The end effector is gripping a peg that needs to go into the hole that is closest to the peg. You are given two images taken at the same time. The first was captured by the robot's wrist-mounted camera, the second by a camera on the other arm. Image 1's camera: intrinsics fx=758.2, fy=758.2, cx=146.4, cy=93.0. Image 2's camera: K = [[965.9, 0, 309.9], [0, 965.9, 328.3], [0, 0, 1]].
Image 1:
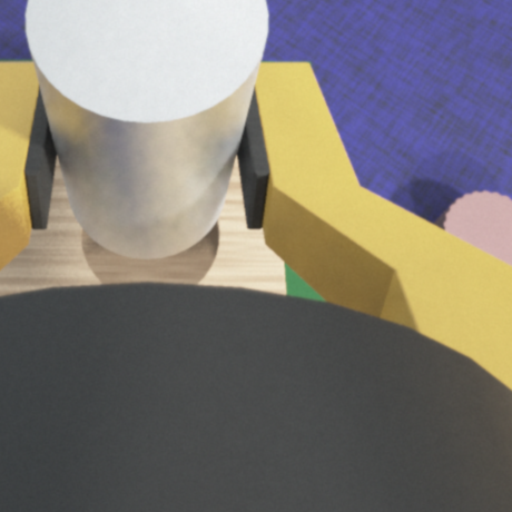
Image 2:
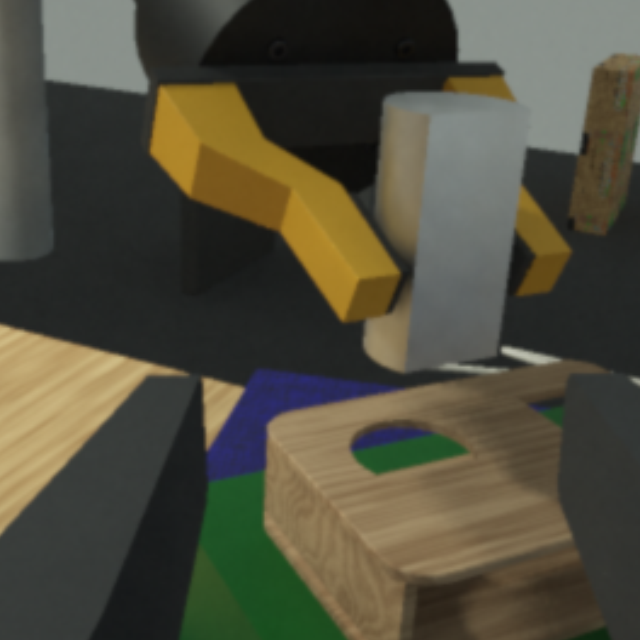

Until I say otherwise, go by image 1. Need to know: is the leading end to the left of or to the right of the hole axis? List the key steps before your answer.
Leading end at (146, 180), hole at (150, 231)
Gap along the axis ≈ 25.8 mm
Pushed straight in, it lands at (146, 226)
Its miss has a component of 3.3 px left
Scale that way ≈ 4.77 px/mm
Offset = 3.3 / 4.77 = 0.7 mm
Final answer: left

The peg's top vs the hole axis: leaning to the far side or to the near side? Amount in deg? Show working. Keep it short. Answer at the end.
If it were straight, the peg would be seen about 22° from end-on
It's seen about 22° from end-on
Its top leans 22 - 22 = 0°
Final answer: 0°

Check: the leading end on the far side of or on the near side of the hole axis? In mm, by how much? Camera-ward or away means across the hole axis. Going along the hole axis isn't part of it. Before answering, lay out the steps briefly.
Image 1: leading end at (146, 180), hole at (150, 231)
Image 2: leading end at (429, 349), hole at (413, 450)
Let g be the gap along the axis, d the offset away from image 1's camera, and s the offset to the right in image 1
s ≈ -0.7 mm
In image 1 it looks 9.0 mm out along the axis: 0.31 g + 0.95 d + 0.01 s = 9.0
In image 2 it looks 22.2 mm out along the axis: 0.87 g - 0.4 d - 0.29 s = 22.2
Solving: g = 25.8 mm, d = 1.1 mm
Final answer: far side, 1.1 mm

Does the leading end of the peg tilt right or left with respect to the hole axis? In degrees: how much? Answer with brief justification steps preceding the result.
Leading end at (146, 180)
50 mm back along its center line: (146, 26)
If it were straight, that would be at (146, 26)
The difference has a component of 0.0 px right
At about 8.17 px/mm, that's 0.0 / 8.17 = 0.0 mm
Its top leans asin(0.0 / 50) = 0° that way
Final answer: 0°

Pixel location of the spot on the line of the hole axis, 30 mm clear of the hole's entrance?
(150, 177)

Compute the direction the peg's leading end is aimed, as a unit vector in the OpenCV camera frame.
[0.00, 0.48, 0.88]

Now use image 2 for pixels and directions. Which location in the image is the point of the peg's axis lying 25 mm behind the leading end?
(442, 239)

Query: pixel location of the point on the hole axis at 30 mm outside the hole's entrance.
(426, 329)

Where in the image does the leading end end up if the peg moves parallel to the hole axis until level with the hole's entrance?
(418, 451)

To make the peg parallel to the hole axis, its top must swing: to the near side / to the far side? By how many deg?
0°

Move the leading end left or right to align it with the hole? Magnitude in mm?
left, 1.2 mm

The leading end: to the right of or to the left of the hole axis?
right
